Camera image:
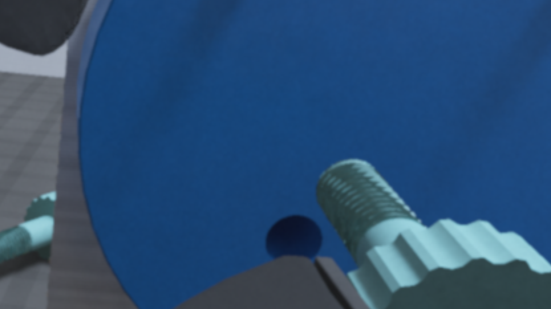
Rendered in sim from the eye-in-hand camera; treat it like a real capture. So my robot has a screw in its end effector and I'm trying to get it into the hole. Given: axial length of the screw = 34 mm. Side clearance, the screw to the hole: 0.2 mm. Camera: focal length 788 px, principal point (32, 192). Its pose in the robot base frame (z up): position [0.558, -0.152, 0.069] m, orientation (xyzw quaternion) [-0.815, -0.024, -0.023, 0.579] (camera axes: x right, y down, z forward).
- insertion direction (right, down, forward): [0.04, -0.33, 0.94]
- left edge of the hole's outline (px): (265, 240)
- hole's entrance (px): (293, 241)
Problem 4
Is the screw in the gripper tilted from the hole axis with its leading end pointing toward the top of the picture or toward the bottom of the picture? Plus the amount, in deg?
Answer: up, 5.8 deg
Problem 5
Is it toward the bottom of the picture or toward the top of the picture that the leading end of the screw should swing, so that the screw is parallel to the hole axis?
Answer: down
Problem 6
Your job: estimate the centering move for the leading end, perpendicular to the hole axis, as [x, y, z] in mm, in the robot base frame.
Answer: [0.2, 0.0, -14.0]
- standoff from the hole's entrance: 16.2 mm
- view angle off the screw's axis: 30.1 deg
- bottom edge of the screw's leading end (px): (342, 215)
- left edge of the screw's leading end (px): (315, 186)
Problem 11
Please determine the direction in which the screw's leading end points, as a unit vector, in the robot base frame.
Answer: [0.04, 0.99, 0.10]
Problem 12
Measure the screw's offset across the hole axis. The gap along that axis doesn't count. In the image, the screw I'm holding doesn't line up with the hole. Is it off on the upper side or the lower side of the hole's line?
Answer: upper
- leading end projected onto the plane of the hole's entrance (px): (309, 151)
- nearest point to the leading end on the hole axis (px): (327, 289)
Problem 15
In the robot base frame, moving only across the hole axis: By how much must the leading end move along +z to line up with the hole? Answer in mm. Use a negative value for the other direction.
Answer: -14.0
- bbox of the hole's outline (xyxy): [265, 214, 322, 266]
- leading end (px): (347, 187)
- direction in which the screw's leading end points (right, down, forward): [0.06, -0.42, 0.91]
